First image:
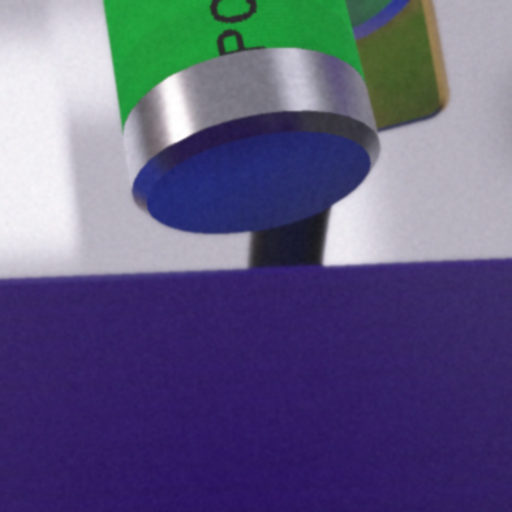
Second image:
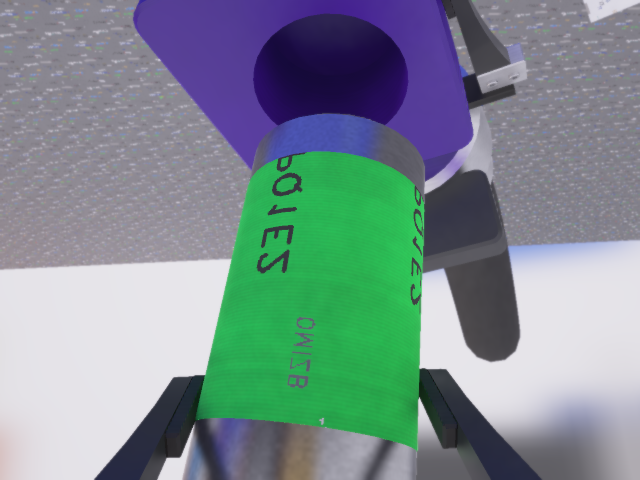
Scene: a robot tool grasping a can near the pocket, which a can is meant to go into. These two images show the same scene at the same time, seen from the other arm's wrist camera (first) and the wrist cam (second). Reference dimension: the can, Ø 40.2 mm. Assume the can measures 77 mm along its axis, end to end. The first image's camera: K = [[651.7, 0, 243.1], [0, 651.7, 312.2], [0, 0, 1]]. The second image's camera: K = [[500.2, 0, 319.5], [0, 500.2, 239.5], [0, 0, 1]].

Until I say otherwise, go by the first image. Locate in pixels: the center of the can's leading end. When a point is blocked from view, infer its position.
(259, 191)

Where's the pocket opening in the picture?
(255, 359)

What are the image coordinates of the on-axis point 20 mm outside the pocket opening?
(250, 239)

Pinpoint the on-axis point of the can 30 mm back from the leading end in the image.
(227, 30)

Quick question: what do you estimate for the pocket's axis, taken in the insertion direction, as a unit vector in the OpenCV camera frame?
[0.04, 0.95, -0.31]

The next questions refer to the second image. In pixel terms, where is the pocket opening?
(330, 86)

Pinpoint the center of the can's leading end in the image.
(339, 165)

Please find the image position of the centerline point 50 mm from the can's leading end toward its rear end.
(313, 375)

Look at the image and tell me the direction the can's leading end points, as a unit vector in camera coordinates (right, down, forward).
[0.12, -0.88, 0.46]

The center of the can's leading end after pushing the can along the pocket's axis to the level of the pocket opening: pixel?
(340, 93)

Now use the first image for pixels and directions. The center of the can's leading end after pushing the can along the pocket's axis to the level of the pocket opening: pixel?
(266, 353)

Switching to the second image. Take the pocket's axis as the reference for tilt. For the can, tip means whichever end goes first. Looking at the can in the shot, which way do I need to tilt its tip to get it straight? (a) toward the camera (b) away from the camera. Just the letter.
b

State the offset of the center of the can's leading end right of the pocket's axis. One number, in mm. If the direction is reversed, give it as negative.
3

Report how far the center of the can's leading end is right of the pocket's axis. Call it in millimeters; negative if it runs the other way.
3

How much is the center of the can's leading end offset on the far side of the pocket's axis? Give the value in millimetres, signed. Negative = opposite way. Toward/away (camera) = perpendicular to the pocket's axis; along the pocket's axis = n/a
2

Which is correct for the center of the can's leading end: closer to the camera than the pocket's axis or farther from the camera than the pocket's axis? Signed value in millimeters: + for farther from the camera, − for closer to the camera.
2

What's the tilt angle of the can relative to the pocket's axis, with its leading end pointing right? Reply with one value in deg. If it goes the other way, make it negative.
5.2

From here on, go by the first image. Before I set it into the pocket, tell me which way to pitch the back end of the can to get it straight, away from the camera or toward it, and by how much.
Away from the camera by 5.1°
